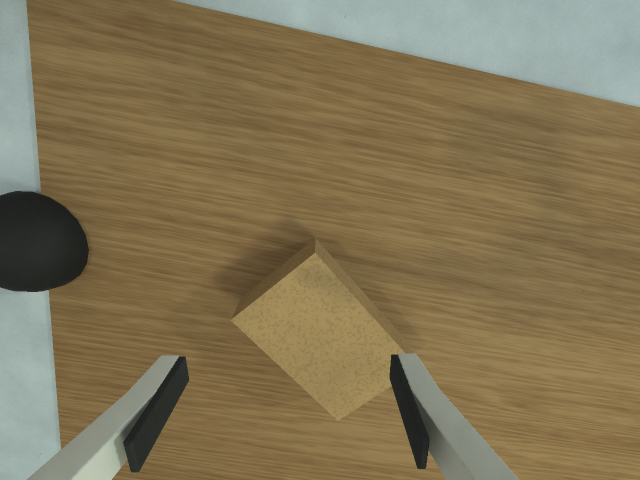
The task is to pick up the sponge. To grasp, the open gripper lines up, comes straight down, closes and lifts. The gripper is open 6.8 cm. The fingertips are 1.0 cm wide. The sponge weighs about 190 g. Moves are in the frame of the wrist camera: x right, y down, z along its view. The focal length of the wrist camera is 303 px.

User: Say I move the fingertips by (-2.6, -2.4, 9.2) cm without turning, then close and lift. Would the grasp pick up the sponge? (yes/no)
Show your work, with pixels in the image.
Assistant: Open fingertips: (210, 268) and (316, 268)
Their height above the table: 1.9 cm
Way in: a finger hits the sponge at (319, 268).
Answer: no
